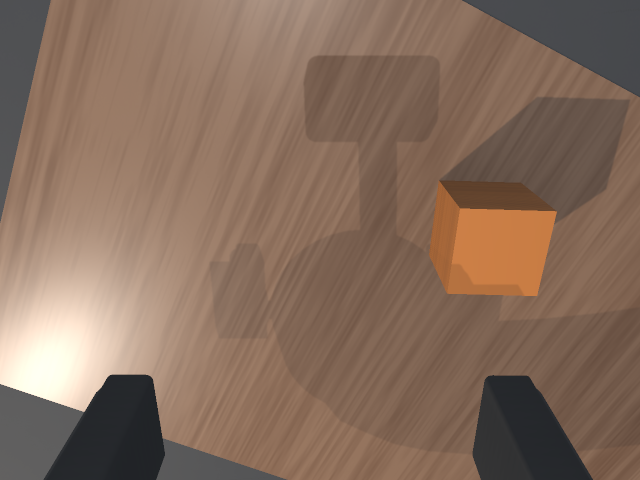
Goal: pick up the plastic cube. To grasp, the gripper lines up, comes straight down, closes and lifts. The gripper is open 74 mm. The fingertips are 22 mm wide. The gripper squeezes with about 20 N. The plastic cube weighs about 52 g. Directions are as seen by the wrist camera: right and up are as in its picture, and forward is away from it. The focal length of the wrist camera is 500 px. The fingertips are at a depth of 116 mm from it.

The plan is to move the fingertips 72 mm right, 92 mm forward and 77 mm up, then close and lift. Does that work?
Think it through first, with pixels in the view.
Open fingertips: (403, 153) and (581, 154)
Their height above the table: 20 mm
Way in: clear.
Between the pads: nothing. They close 6 mm to the side of it.
Answer: No.

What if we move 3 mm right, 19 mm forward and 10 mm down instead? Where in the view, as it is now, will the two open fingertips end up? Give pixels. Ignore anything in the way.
(192, 429) and (466, 429)
